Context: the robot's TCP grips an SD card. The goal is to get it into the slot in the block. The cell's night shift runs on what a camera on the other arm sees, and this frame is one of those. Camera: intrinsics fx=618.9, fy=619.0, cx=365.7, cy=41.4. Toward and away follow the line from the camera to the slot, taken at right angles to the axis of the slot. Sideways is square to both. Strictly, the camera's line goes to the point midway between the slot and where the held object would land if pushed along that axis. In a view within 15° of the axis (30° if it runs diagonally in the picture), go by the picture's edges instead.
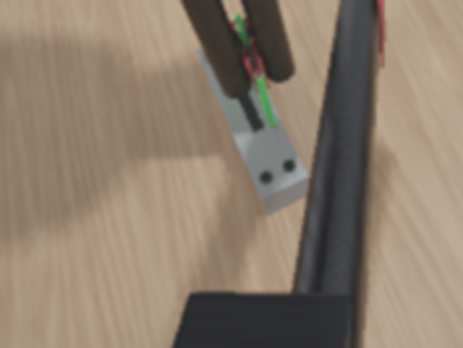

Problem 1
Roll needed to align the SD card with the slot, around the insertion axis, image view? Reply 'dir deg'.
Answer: ccw 5.6
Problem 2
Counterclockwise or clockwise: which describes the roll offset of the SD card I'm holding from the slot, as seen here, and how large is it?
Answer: Clockwise, 5.6°.
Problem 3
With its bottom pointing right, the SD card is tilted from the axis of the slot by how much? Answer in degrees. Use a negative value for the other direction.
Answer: -2.0
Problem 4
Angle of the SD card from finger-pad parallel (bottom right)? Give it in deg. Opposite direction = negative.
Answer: -1.9
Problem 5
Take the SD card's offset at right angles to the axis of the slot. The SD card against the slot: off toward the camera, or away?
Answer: toward the camera
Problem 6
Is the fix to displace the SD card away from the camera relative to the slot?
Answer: Yes
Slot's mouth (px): (244, 99)
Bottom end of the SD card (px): (262, 96)
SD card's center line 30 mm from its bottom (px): (249, 49)
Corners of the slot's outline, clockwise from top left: (225, 72), (236, 67), (265, 127), (253, 133)
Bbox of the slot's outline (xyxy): [225, 67, 265, 133]
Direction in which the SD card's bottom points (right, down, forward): [-0.01, 0.54, 0.84]
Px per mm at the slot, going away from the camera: 2.6
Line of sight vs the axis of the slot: 30.8°
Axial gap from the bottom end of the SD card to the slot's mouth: 1.7 mm
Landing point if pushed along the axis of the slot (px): (263, 99)
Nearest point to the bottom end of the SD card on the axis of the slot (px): (243, 96)
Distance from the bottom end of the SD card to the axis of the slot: 6.4 mm
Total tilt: 2.7°
